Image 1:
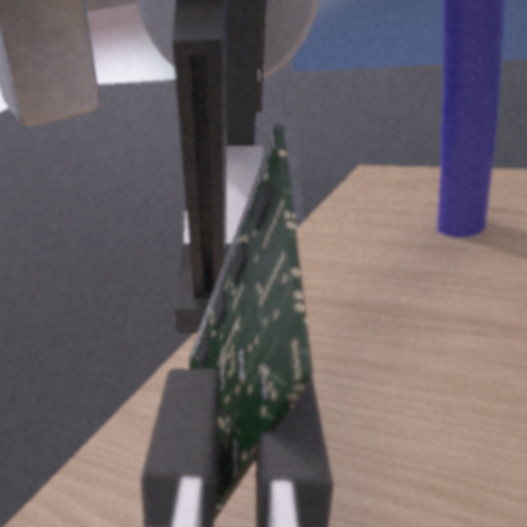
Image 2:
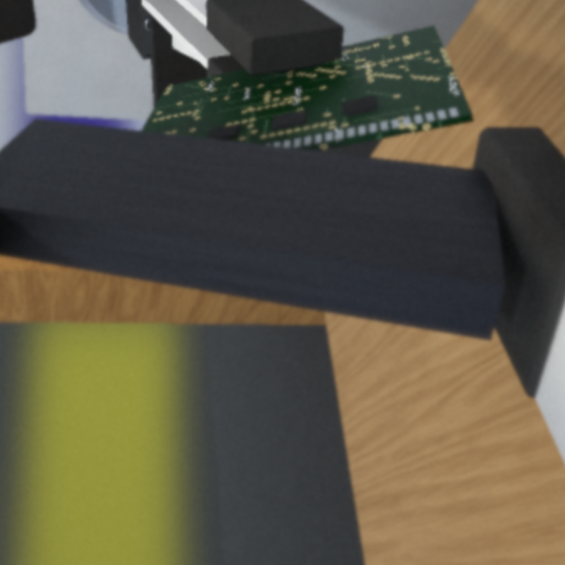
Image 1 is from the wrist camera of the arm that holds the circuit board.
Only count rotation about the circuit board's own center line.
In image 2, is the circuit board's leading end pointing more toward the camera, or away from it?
toward
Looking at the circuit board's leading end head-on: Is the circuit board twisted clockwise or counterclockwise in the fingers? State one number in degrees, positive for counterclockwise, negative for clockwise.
16
